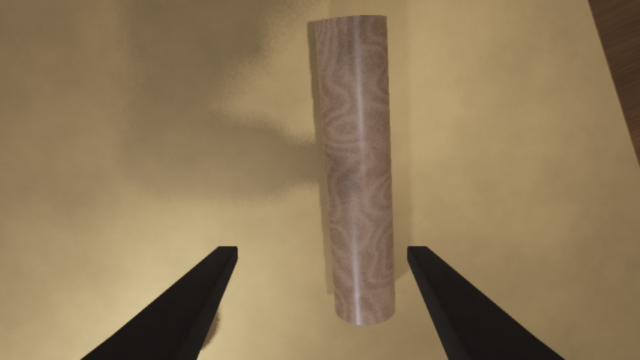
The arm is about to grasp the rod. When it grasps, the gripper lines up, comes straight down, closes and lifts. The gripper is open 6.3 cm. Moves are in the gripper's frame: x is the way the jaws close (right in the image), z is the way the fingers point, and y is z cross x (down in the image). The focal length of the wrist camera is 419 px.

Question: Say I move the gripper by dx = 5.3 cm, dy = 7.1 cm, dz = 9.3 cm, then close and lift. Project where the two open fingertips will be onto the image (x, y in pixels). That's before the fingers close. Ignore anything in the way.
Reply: [356, 295] and [456, 295]

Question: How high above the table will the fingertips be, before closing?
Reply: 2.6 cm

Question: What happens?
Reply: A finger hits the rod on the way in.
